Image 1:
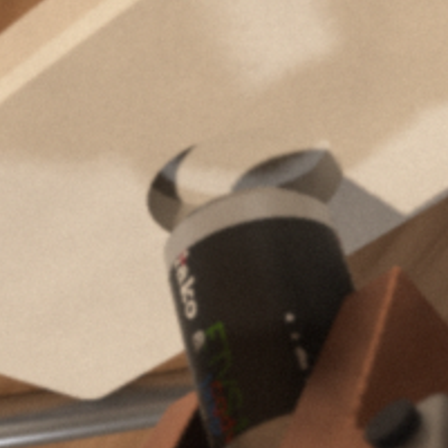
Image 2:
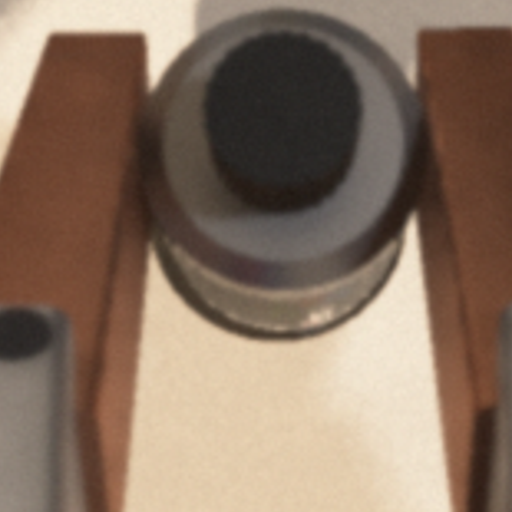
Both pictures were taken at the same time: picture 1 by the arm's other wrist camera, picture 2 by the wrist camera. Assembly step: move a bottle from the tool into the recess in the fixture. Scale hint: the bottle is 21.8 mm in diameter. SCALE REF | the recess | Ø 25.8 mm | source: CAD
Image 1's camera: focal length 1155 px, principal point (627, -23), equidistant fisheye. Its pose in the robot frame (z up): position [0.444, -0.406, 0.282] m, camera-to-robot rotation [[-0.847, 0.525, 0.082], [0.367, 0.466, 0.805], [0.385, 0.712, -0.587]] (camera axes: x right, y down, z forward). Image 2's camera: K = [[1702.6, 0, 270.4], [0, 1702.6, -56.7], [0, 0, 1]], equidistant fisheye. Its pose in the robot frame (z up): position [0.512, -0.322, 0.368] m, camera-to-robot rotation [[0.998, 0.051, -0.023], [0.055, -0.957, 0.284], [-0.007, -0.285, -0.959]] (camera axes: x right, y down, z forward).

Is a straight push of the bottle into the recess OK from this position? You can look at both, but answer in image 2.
Yes. It's lined up and straight, so guide it straight in.
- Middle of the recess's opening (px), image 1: (245, 189)
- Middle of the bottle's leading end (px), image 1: (245, 227)
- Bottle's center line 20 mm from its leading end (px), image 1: (287, 372)
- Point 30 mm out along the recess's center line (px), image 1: (303, 403)
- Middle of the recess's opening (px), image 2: (278, 212)
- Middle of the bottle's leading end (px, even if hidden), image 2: (284, 217)
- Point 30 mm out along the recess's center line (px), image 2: (277, 163)
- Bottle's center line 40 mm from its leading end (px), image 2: (283, 132)
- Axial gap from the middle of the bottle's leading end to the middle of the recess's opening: 5.9 mm
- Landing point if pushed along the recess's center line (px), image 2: (284, 225)
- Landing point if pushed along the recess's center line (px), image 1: (235, 188)
